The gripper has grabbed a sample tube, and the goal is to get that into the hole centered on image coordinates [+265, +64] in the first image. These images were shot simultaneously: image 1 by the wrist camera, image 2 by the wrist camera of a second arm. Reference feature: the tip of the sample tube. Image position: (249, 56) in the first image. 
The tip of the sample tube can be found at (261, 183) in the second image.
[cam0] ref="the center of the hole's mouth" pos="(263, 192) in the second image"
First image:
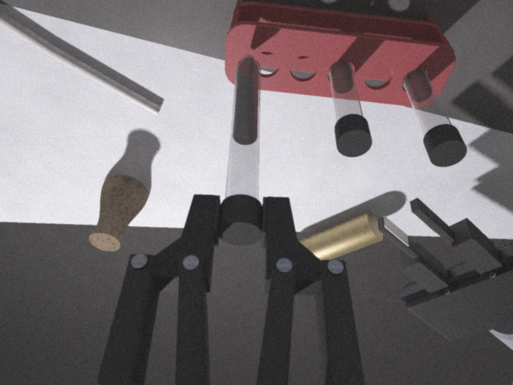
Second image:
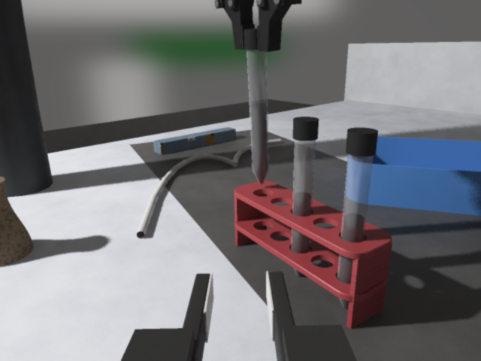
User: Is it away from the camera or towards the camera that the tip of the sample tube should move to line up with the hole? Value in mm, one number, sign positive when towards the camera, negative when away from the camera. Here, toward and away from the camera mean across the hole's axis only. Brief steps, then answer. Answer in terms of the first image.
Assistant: The first image: tip at (249, 56), hole at (265, 64)
The second image: tip at (261, 183), hole at (263, 192)
Let g be the gap along the axis, d the offset away from the first image's camera, and s the offset to the right in the first image
s ≈ -9.2 mm
In the first image it looks -3.3 mm out along the axis: 0.46 g + 0.88 d + 0.04 s = -3.3
In the second image it looks 6.9 mm out along the axis: 0.93 g - 0.22 d - 0.3 s = 6.9
Solving: g = 3.3 mm, d = -5.0 mm
Answer: -5.0

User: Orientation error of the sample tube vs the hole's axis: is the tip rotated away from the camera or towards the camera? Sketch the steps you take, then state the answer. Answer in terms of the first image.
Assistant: Tip at (249, 56)
50 mm back along its center line: (245, 121)
If it were straight, that would be at (239, 112)
The difference has a component of 8.4 px away from the camera
At about 1.95 px/mm, that's 8.4 / 1.95 = 4.3 mm
Its back end leans asin(4.3 / 50) = 5° that way, so its tip points towards the camera
Answer: Towards

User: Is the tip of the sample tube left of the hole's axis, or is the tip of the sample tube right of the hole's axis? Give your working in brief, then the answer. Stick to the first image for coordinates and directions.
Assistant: Tip at (249, 56), hole at (265, 64)
Gap along the axis ≈ 3.2 mm
Pushed straight in, it lands at (249, 53)
Its miss has a component of 17.6 px left
Scale that way ≈ 1.91 px/mm
Offset = 17.6 / 1.91 = 9.2 mm
Answer: Left

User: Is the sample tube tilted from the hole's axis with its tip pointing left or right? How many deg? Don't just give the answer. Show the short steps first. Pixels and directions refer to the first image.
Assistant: Tip at (249, 56)
50 mm back along its center line: (245, 121)
If it were straight, that would be at (239, 112)
The difference has a component of 6.7 px right
At about 2.35 px/mm, that's 6.7 / 2.35 = 2.9 mm
Its back end leans asin(2.9 / 50) = 3° that way, so its tip points left
Answer: 3° left

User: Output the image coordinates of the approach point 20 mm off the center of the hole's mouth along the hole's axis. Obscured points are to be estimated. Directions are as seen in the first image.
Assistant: (263, 84)

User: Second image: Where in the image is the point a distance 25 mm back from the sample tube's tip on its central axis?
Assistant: (260, 152)

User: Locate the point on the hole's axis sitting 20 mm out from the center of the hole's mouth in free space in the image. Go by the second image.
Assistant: (263, 166)

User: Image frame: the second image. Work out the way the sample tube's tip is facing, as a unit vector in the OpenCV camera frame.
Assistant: [0.06, 0.90, 0.43]

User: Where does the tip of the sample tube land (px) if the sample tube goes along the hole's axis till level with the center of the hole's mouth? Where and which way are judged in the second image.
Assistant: (261, 187)
